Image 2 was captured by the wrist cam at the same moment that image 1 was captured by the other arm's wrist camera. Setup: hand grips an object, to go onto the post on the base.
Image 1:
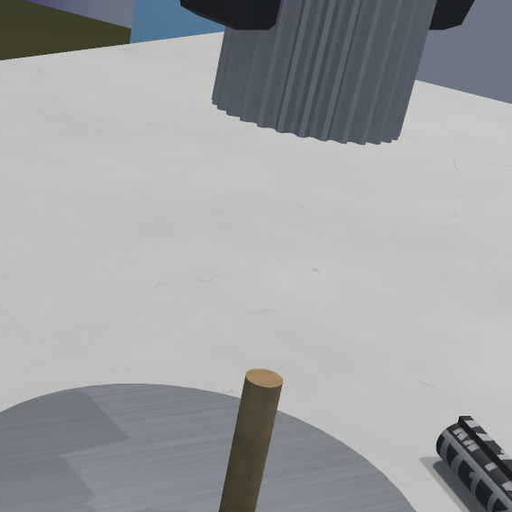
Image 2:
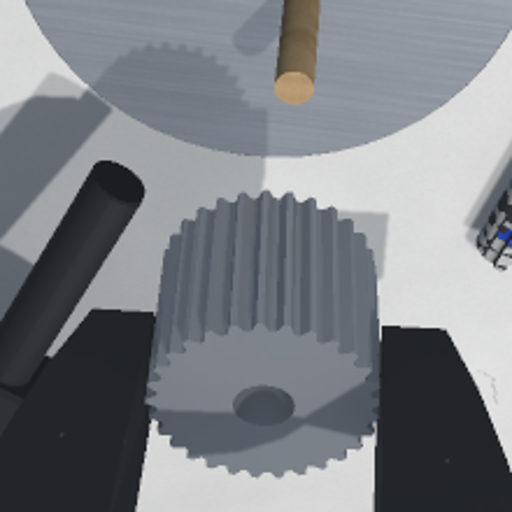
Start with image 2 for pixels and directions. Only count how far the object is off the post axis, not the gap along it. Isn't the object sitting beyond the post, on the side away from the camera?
No

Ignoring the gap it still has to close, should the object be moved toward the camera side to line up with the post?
No

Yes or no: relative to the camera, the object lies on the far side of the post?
No

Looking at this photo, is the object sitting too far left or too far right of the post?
It's sitting too far left.

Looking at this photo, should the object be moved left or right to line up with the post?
It should be moved right.

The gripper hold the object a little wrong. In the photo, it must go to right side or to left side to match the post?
Right side

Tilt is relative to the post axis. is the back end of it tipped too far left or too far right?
right

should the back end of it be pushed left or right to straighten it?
left

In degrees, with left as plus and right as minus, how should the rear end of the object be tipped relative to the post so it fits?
+2°
